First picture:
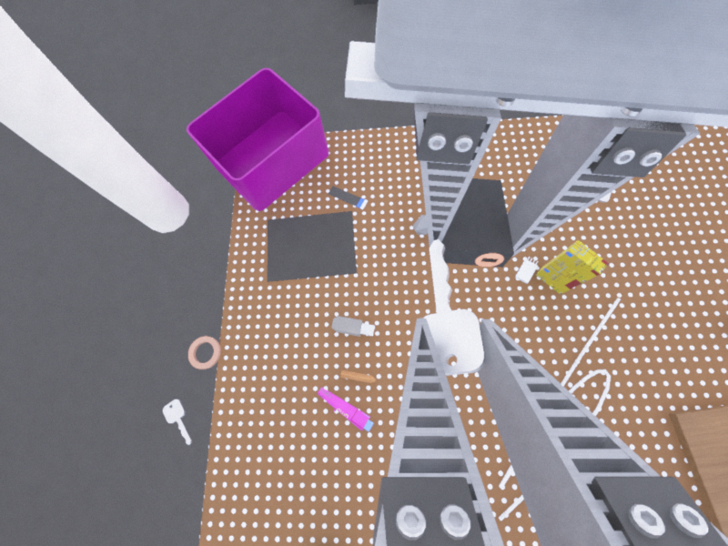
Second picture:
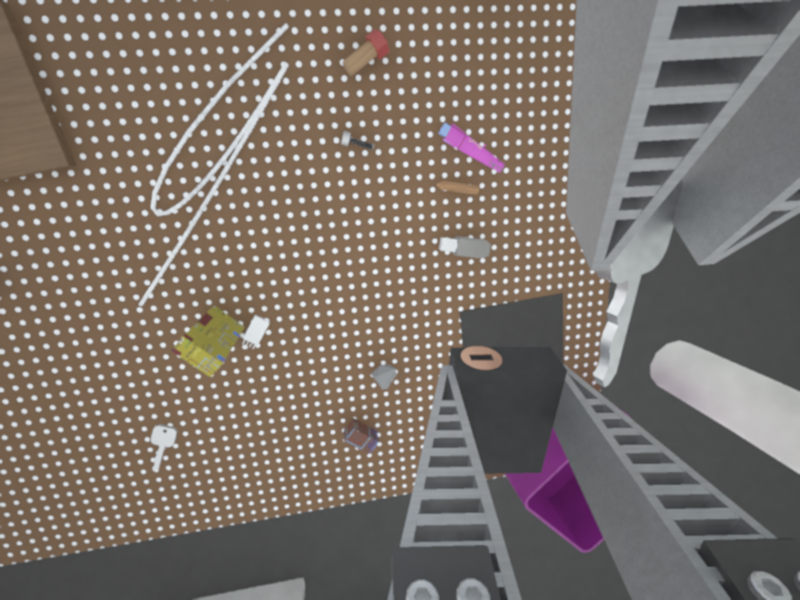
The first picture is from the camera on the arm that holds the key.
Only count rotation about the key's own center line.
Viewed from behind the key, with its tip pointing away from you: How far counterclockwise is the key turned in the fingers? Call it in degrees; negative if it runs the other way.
29
